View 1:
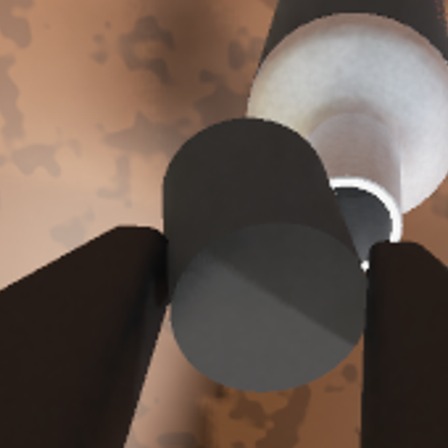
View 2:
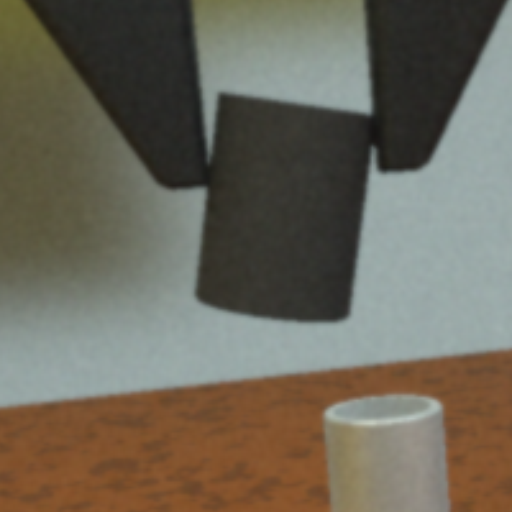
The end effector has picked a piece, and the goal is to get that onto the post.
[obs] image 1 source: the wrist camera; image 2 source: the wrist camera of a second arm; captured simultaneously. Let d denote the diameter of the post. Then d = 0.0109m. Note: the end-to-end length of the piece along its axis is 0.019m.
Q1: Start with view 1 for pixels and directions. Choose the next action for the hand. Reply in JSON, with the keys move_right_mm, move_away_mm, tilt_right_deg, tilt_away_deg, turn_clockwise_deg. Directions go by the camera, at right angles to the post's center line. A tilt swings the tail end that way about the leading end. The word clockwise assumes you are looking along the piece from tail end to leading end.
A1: {"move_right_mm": 9.9, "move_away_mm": 6.4, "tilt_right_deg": -12, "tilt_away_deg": 1, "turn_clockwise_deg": 0}

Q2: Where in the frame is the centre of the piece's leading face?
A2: (245, 193)

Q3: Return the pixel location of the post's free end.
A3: (347, 226)

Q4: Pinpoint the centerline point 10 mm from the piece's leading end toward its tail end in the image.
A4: (258, 249)

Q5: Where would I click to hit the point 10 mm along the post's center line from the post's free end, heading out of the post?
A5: (344, 277)

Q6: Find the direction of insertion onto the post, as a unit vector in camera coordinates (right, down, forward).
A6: [0.04, -0.50, 0.86]

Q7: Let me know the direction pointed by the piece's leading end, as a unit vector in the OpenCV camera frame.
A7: [-0.18, -0.51, 0.84]

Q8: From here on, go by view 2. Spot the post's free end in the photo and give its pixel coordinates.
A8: (382, 408)

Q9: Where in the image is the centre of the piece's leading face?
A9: (272, 308)

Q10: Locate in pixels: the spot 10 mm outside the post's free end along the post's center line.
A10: (373, 299)

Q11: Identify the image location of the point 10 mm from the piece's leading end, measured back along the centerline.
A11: (285, 202)

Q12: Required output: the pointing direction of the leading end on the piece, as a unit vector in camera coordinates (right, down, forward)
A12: [-0.14, 0.97, 0.18]

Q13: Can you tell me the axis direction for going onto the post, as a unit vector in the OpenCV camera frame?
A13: [0.07, 0.98, 0.20]

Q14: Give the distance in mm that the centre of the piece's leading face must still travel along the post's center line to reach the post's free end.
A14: 9.0 mm

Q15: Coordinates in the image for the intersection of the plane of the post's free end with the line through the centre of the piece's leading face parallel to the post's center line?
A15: (281, 400)

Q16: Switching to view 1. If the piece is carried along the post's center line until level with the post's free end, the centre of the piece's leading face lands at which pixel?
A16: (256, 152)
